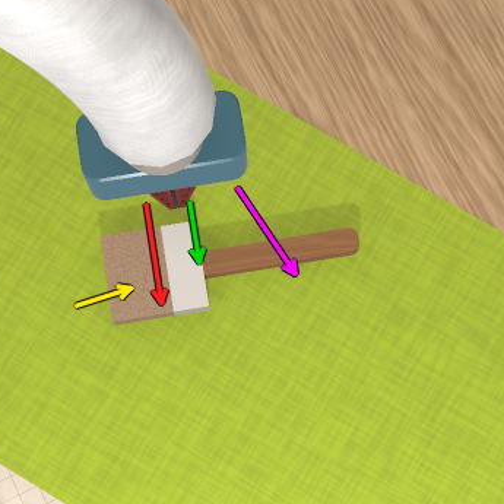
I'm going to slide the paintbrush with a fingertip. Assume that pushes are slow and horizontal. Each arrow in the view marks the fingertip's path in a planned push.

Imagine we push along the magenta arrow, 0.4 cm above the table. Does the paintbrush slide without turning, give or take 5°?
No.
